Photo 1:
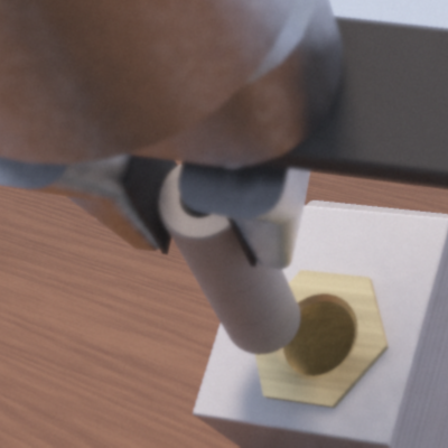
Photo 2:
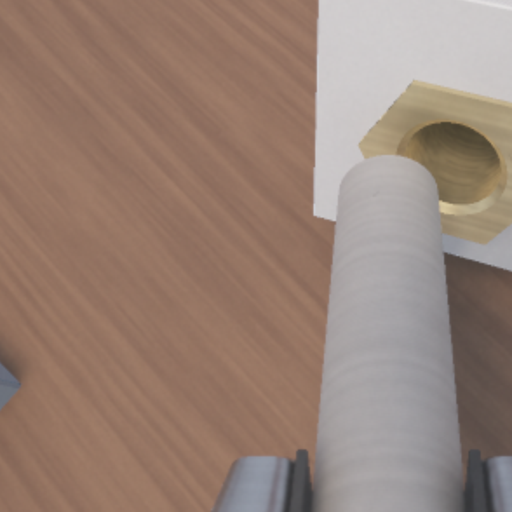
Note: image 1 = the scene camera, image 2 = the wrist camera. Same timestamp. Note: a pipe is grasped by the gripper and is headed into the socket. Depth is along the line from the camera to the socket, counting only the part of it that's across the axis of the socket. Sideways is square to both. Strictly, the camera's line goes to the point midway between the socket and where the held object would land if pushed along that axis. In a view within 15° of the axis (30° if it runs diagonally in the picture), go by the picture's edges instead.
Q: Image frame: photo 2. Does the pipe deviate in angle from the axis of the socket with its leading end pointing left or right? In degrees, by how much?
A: Left, 17.4°
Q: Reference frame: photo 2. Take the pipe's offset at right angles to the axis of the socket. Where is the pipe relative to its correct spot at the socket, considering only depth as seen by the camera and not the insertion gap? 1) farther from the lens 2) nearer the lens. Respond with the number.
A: 1
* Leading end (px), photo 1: (262, 318)
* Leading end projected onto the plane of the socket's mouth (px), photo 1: (283, 335)
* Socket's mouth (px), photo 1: (316, 336)
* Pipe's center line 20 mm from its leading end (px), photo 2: (388, 292)
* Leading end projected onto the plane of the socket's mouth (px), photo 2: (406, 161)
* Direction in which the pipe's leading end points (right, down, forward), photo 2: [0.00, -0.59, 0.81]
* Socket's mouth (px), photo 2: (450, 168)
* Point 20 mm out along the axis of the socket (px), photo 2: (414, 249)
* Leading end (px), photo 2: (388, 195)
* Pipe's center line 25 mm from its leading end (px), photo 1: (239, 273)
